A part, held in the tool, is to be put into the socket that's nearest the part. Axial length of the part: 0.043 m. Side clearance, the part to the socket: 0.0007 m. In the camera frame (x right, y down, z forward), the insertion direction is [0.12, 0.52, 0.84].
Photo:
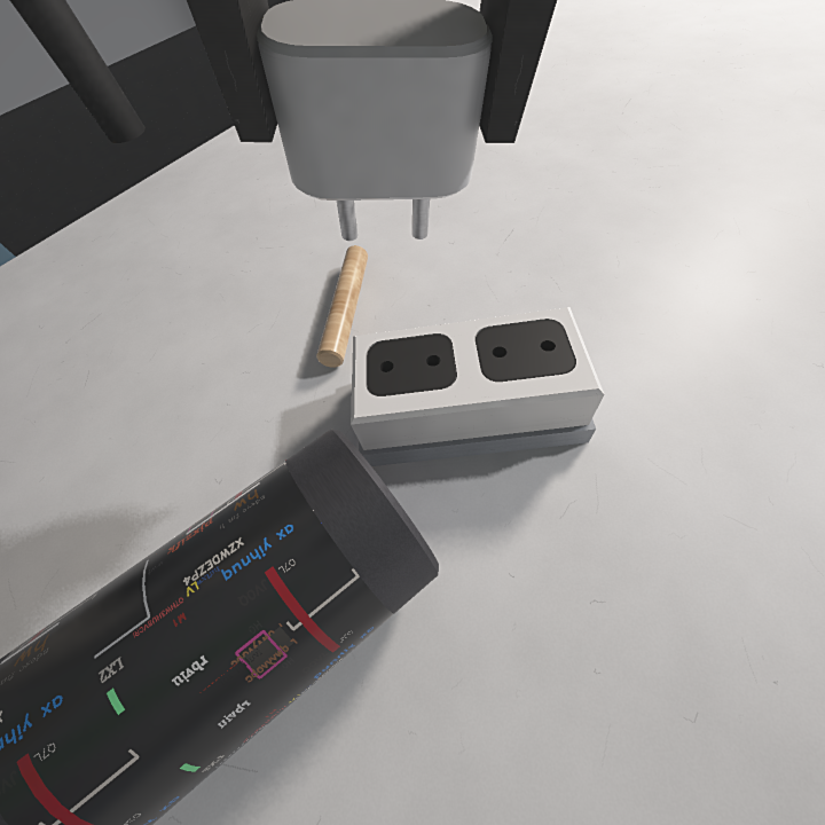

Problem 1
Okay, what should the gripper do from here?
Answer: Swing the part's back end 8° to the left and 4° away from the viewer, pivoting on its bottom. Move the part 3.3 mm away from the viewer. Then guide it straight in.
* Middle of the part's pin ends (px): (385, 236)
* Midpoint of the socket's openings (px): (409, 363)
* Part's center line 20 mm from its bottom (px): (381, 159)
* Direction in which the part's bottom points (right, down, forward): [-0.02, 0.49, 0.87]
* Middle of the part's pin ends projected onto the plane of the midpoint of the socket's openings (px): (411, 369)
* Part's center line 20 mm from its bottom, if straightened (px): (369, 157)
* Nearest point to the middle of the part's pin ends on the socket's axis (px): (382, 229)
